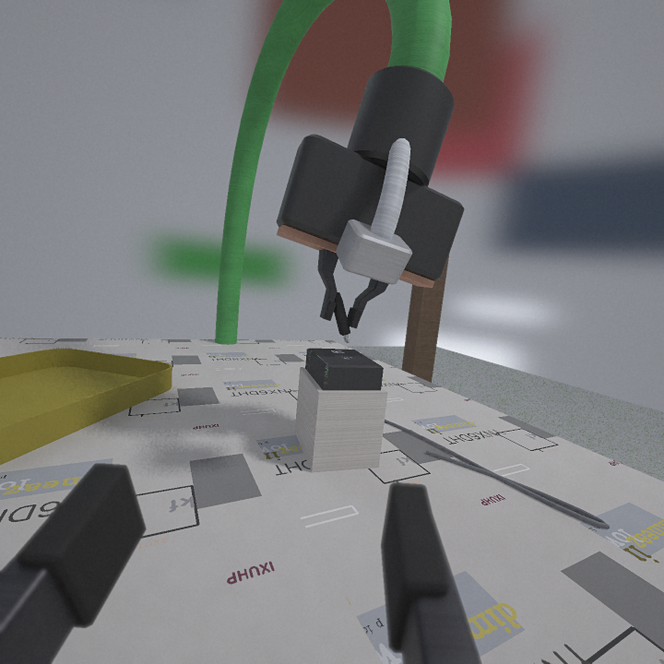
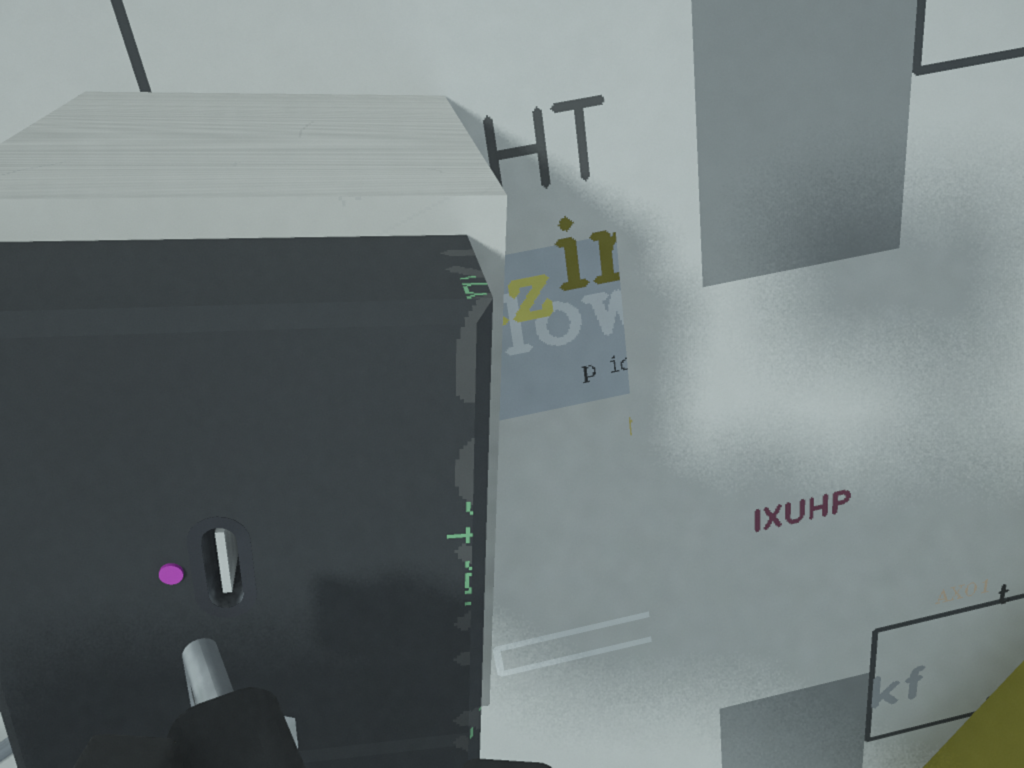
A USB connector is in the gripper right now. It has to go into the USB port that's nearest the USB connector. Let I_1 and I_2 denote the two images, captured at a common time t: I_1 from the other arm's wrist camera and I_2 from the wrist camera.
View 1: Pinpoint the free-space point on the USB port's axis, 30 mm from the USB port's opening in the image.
(349, 320)

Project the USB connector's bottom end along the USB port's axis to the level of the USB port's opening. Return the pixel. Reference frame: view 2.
(223, 570)

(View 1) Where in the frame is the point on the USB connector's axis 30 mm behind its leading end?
(338, 305)

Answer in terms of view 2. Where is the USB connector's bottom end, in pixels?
(203, 677)

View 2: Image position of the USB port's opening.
(222, 568)

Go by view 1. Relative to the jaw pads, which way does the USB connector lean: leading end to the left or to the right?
Right

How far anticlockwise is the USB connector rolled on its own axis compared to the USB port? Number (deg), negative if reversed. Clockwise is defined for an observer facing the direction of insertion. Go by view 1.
0

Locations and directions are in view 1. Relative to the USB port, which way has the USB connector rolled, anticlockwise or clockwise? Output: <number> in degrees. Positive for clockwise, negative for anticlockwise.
0

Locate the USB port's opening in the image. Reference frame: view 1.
(345, 357)

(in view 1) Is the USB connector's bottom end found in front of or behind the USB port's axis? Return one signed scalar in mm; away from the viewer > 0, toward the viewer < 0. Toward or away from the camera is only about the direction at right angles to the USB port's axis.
0.2

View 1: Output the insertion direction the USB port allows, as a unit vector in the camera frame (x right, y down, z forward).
[-0.09, 0.99, 0.14]

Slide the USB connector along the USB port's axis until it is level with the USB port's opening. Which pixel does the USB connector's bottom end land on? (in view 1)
(345, 357)

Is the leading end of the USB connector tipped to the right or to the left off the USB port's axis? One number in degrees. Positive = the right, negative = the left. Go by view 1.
19

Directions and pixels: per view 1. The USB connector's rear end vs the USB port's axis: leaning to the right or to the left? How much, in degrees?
Left, 19°

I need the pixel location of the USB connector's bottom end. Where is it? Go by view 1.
(347, 342)

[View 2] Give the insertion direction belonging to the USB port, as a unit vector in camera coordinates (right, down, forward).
[-0.17, -0.45, 0.88]

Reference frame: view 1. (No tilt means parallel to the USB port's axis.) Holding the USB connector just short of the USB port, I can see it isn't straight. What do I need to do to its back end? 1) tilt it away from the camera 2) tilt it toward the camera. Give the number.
1

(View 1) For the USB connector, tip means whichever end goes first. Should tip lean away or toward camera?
toward

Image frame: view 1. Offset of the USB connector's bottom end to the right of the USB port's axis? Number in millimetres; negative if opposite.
-0.2

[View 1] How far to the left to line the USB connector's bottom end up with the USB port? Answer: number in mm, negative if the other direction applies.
-0.2

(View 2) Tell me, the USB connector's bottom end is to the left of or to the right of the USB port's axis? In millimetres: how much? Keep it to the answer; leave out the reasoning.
Right, 0.1 mm

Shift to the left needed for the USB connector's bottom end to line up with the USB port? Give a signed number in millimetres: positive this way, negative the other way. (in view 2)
0.1
